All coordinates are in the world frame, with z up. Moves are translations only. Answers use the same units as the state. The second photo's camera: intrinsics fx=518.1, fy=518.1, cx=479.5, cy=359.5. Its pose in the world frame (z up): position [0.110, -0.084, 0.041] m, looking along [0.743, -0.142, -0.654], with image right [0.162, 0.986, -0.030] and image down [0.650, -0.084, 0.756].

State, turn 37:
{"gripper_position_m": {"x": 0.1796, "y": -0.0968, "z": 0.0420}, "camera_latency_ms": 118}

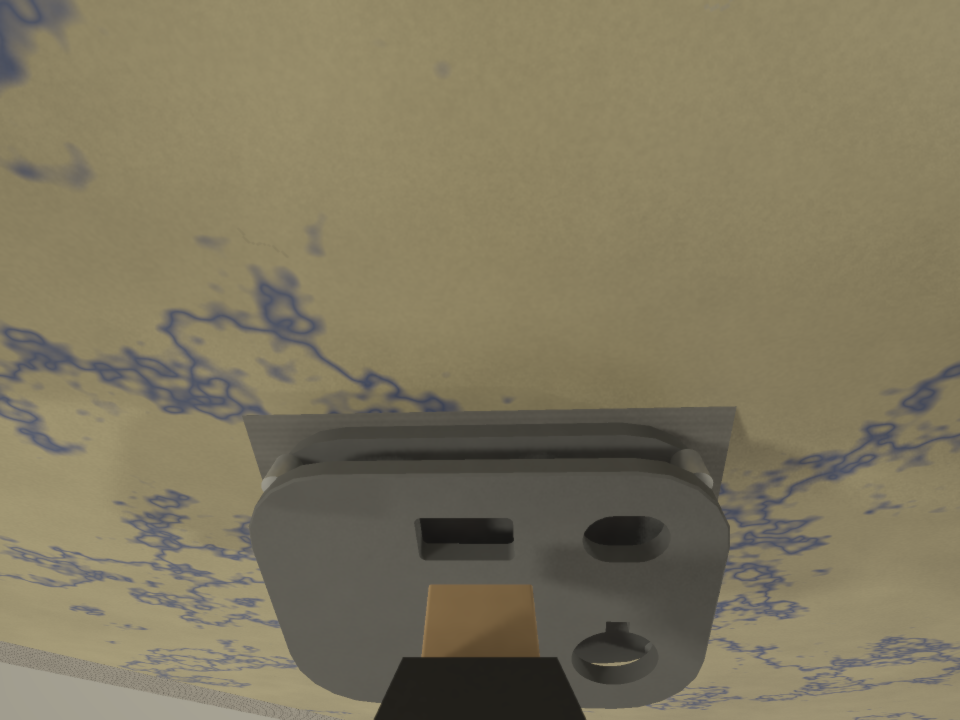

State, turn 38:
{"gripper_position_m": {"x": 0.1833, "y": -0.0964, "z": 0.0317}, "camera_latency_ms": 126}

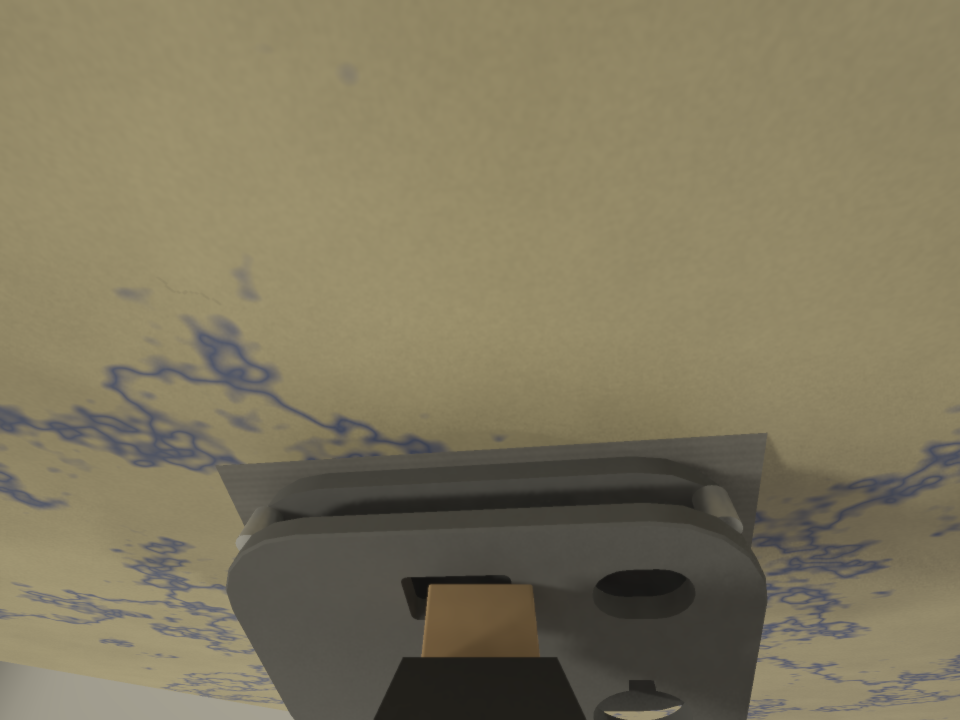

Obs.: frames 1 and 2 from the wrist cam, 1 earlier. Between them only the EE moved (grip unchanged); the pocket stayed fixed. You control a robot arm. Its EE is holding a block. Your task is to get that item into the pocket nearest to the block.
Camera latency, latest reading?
126 ms
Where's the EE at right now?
{"x": 0.1833, "y": -0.0964, "z": 0.0317}
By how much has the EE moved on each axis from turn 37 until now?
{"x": 0.0037, "y": 0.0004, "z": -0.0103}
